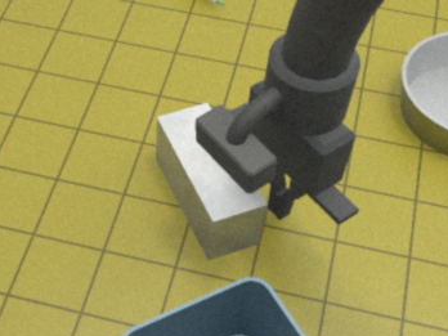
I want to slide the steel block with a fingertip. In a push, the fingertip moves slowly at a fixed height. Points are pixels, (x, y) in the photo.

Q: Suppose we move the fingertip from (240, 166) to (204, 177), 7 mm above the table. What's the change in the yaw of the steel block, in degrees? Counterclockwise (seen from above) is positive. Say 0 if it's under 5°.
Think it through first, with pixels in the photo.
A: In the photo, it goes mostly left.
The center of mass is at (207, 180). Projected to the push's height, it's at (205, 195).
The push's line passes above the center of mass.
Pushing left, above the center of mass, turns it counterclockwise.
Answer: 15
